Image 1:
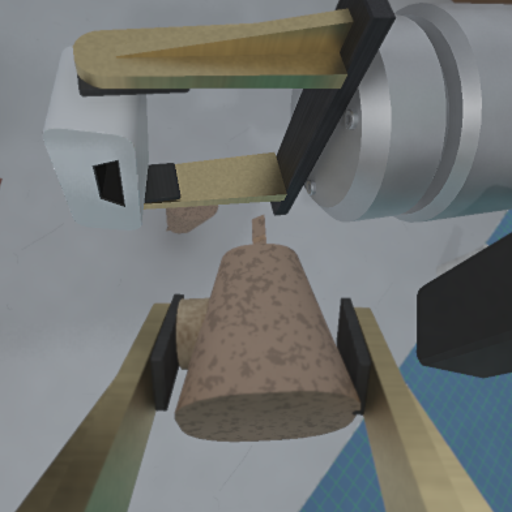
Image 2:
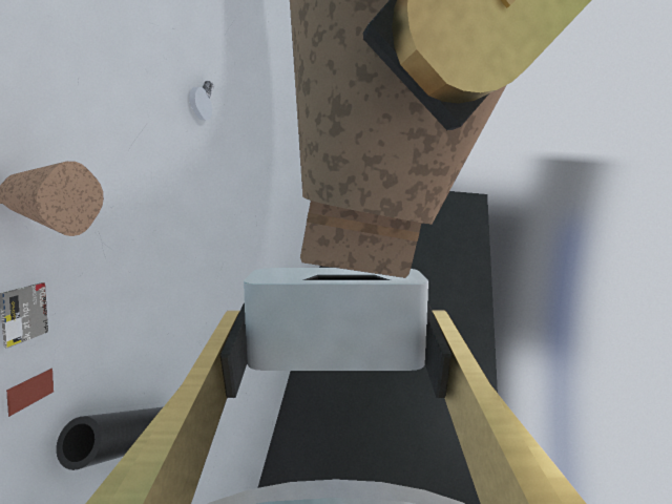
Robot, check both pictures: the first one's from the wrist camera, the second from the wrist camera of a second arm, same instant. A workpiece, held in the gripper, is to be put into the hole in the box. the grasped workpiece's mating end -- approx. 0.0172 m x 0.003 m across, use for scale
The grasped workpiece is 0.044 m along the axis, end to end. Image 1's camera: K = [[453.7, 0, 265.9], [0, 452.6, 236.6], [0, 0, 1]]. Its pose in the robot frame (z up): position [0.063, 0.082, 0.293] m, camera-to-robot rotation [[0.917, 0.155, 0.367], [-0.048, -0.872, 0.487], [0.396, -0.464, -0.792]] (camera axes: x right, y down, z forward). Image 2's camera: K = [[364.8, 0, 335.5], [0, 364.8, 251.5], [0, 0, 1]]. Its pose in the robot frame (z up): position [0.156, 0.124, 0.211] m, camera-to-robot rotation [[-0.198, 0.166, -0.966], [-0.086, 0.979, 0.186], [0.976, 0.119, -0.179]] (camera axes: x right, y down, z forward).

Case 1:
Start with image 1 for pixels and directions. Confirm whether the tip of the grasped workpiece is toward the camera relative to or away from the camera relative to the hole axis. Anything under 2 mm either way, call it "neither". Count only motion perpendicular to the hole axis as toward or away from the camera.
neither

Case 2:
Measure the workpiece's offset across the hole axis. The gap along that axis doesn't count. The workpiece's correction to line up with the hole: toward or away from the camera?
Toward

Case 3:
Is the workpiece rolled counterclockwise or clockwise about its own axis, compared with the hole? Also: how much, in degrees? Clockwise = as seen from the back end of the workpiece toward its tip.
Counterclockwise, 11°

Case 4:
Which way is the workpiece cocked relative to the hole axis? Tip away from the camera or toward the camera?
Away

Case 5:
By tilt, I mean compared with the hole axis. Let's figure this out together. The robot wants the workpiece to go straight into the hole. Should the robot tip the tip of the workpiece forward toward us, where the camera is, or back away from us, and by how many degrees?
Forward toward us, 11 degrees.
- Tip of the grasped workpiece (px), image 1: (258, 235)
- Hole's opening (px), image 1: (109, 184)
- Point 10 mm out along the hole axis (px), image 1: (103, 221)
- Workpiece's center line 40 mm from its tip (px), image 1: (266, 400)
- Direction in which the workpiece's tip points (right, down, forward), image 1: [-0.05, -0.81, 0.58]
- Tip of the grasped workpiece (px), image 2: (353, 268)
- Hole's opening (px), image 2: (346, 277)
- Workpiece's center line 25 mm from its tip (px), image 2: (388, 100)
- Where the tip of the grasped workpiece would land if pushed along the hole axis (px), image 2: (352, 331)
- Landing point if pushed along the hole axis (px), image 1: (258, 198)

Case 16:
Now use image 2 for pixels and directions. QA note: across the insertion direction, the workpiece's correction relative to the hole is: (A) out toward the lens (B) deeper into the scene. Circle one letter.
B

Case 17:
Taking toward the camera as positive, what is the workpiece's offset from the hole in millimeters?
36.3 mm
